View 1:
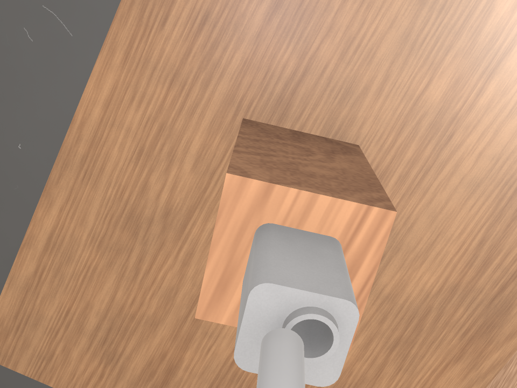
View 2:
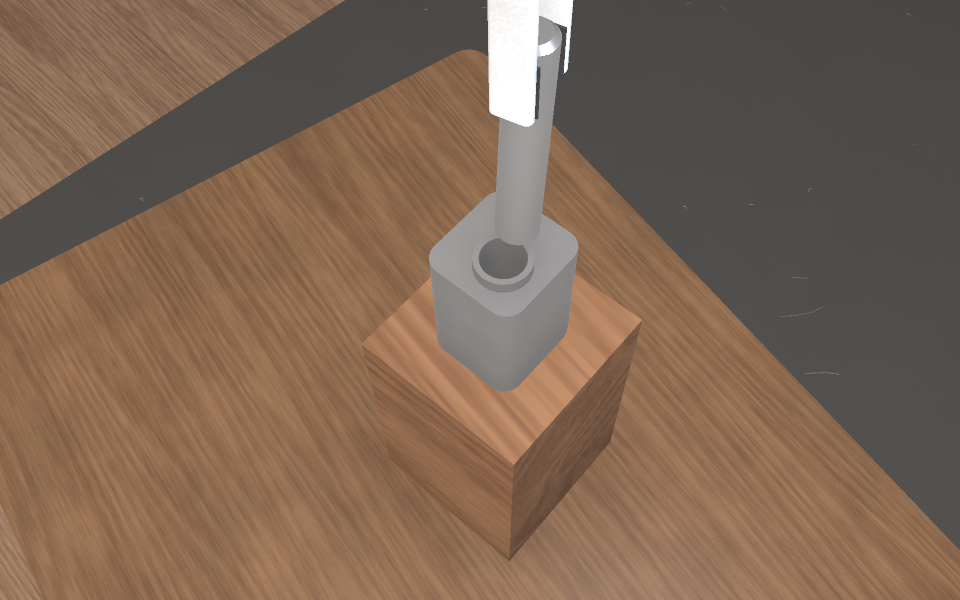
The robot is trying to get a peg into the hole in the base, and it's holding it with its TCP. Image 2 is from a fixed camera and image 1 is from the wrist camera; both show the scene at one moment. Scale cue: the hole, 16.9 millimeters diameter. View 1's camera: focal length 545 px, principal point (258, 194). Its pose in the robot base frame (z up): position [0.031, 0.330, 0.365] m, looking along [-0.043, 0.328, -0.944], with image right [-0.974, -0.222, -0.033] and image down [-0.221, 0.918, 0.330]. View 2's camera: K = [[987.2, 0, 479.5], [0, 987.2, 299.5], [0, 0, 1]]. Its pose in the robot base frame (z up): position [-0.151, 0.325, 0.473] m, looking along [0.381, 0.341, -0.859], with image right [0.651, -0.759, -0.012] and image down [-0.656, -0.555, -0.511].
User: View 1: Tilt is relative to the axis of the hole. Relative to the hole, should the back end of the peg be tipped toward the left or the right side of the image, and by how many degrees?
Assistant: Toward the right side, 2 degrees
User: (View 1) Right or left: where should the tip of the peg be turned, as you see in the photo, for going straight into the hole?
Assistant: left
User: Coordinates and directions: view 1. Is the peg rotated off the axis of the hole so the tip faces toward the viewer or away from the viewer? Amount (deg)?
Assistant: away, 1°
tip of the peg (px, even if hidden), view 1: (282, 343)
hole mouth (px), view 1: (310, 338)
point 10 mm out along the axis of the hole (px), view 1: (312, 355)
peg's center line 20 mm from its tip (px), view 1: (281, 378)
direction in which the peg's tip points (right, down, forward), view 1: [0.06, -0.31, 0.95]
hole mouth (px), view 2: (503, 258)
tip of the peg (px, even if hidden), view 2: (516, 229)
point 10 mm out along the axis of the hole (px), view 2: (503, 241)
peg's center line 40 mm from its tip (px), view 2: (523, 153)
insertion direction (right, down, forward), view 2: [0.01, 0.51, 0.86]
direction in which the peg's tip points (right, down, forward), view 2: [-0.02, 0.53, 0.85]
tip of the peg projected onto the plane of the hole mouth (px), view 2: (516, 235)
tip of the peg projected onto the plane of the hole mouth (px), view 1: (282, 338)
